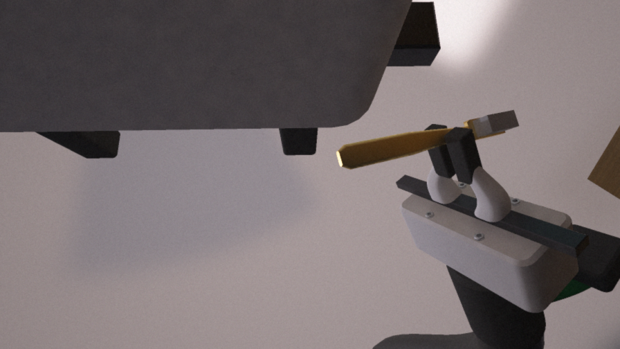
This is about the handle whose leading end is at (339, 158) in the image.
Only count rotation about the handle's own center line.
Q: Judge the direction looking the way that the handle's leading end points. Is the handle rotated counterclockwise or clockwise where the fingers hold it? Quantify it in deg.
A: Clockwise, 24.6°
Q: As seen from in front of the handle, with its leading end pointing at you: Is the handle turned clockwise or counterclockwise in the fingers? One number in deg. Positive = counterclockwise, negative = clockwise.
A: 24.6
